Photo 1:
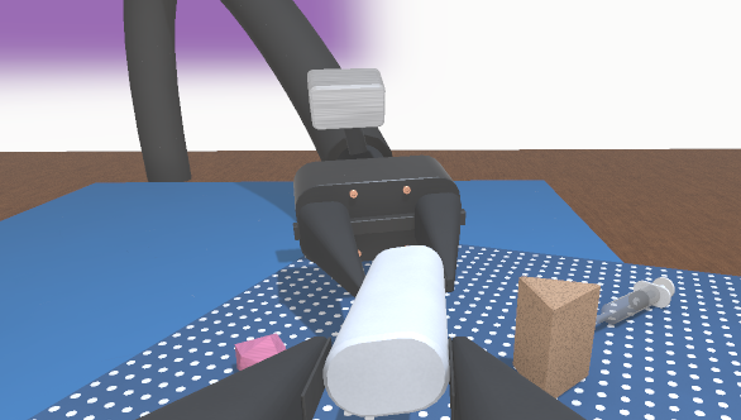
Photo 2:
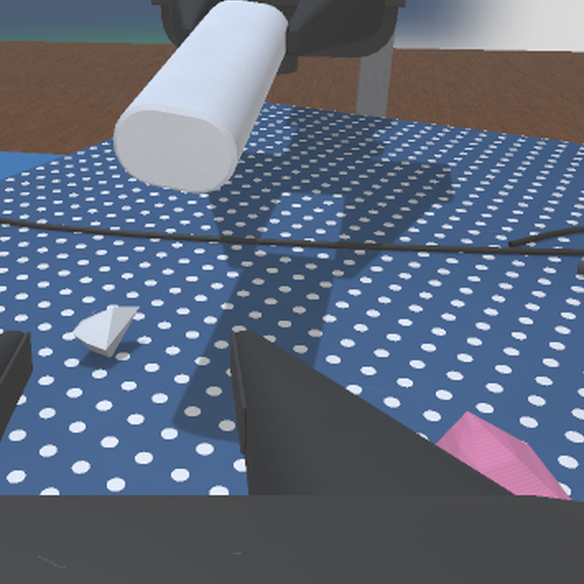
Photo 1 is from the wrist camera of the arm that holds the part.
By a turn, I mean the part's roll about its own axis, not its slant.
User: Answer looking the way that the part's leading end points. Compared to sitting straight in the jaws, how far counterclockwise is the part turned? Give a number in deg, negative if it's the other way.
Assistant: 7.6

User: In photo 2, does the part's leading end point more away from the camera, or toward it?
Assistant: toward
